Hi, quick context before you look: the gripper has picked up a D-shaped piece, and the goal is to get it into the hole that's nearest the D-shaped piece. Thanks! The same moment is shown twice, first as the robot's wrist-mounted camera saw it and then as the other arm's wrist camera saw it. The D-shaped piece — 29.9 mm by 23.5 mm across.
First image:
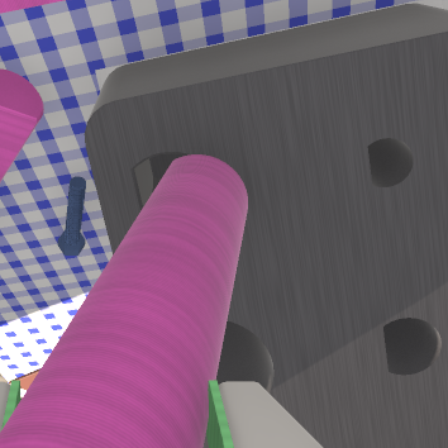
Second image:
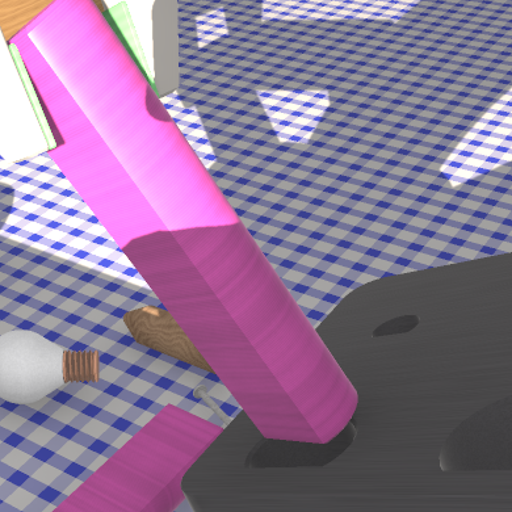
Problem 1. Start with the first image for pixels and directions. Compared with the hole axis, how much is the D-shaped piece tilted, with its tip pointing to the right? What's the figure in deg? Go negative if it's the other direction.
11
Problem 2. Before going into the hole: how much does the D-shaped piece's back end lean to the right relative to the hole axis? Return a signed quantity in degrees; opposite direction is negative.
-11
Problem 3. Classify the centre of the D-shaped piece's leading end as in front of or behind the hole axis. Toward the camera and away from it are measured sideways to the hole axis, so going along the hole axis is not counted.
in front
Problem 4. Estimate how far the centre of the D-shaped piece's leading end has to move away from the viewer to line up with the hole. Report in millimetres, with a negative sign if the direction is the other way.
0.8
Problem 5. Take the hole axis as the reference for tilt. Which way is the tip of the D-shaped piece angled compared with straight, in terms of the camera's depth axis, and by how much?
Away from the camera, 4°
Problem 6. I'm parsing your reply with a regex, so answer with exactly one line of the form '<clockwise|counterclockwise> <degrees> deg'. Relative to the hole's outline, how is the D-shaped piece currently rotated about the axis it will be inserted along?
clockwise 13 deg
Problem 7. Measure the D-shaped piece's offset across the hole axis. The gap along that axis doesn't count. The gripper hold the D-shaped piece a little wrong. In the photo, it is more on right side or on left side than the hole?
Right side
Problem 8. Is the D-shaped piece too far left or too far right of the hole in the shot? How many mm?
Right, 8.7 mm
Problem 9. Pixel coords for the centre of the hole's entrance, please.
[171, 201]
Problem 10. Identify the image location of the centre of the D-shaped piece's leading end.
[199, 199]
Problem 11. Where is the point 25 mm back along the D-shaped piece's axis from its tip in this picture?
[186, 230]
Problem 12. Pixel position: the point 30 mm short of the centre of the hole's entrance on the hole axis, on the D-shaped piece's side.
[173, 244]
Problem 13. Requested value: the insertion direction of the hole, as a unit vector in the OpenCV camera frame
[0.09, -0.30, 0.95]
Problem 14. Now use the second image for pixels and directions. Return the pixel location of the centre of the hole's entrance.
[299, 445]
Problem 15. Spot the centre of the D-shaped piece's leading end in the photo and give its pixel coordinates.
[311, 421]
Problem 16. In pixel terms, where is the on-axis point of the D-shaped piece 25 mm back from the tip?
[265, 357]
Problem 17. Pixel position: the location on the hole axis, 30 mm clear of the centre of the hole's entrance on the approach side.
[258, 354]
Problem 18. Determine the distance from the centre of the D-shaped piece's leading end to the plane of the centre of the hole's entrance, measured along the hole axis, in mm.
2.0
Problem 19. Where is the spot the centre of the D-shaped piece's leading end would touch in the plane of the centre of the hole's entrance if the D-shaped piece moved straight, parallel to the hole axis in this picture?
[314, 427]
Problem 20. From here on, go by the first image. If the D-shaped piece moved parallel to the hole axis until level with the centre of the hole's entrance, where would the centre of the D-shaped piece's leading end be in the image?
[198, 197]
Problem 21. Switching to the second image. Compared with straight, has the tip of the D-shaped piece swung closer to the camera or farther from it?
farther
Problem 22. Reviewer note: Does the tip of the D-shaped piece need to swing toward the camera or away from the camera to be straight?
The tip needs to swing 5° toward the camera.
